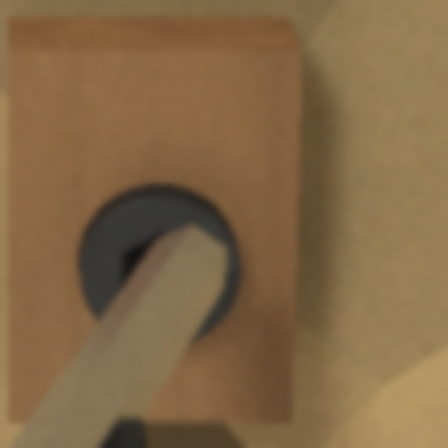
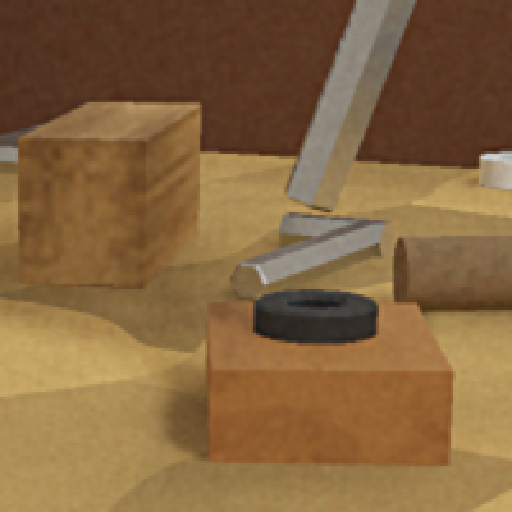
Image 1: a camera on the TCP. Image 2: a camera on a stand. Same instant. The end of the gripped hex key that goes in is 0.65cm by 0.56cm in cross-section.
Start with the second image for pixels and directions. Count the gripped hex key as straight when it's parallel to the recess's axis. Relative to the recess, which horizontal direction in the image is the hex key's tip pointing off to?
Left

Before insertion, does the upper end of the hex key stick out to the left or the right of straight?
right

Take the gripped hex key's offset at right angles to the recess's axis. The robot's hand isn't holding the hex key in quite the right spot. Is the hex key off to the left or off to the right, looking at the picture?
It's off to the left.

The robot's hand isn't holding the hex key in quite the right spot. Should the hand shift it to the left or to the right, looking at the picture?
It should shift it to the right.

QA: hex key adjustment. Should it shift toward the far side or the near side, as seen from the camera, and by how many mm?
Far side, 7.0 mm
